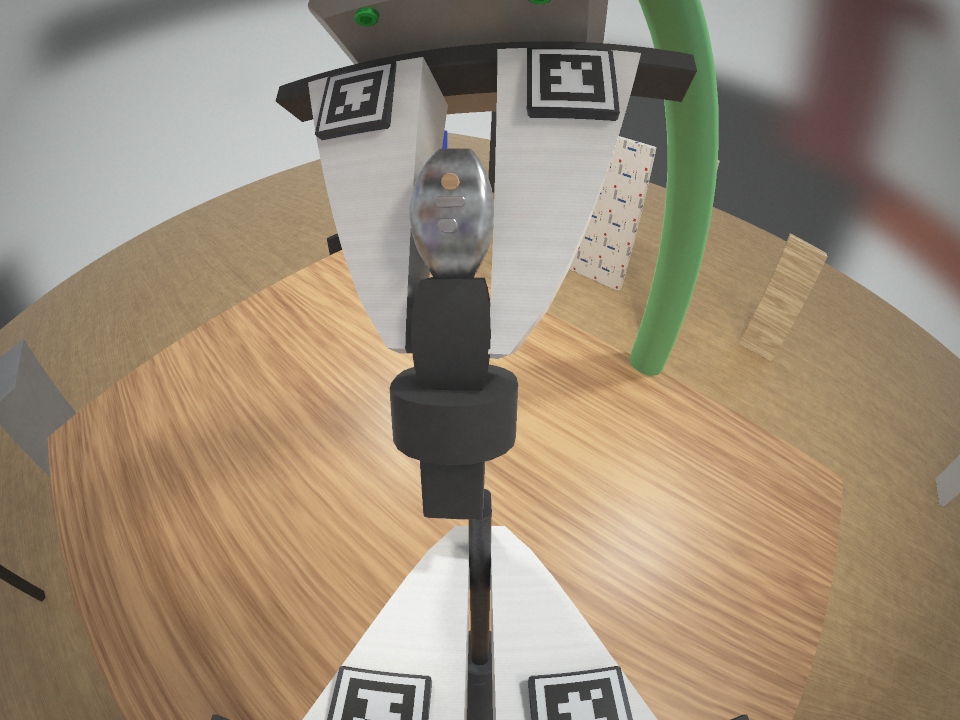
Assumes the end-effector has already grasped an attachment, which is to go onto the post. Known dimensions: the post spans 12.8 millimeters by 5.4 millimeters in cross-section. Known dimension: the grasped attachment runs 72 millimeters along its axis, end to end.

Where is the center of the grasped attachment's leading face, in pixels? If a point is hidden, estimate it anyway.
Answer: x=456, y=493

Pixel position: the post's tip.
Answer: x=480, y=502

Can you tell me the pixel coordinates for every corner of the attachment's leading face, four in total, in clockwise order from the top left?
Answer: x=435, y=470, x=484, y=472, x=482, y=521, x=422, y=518

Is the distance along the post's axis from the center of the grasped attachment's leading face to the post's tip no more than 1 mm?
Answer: No

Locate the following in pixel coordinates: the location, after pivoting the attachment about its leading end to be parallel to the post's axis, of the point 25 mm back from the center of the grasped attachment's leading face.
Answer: x=453, y=390

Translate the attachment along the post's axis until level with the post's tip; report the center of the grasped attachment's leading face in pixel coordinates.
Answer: x=457, y=506

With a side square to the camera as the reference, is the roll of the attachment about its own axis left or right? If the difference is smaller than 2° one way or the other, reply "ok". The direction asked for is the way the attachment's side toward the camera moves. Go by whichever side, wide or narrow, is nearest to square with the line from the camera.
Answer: Left

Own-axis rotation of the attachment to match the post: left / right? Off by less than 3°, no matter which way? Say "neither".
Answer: neither

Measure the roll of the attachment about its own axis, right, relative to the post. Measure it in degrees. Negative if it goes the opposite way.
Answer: -2

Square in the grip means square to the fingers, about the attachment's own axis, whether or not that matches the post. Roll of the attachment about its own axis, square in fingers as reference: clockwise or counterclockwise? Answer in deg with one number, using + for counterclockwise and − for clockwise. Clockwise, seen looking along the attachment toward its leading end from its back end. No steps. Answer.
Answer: 9

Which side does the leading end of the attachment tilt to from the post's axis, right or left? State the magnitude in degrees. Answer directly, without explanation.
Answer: Left, 1°

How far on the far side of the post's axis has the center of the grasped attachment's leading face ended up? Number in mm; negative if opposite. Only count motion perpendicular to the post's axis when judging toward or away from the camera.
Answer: -1.6
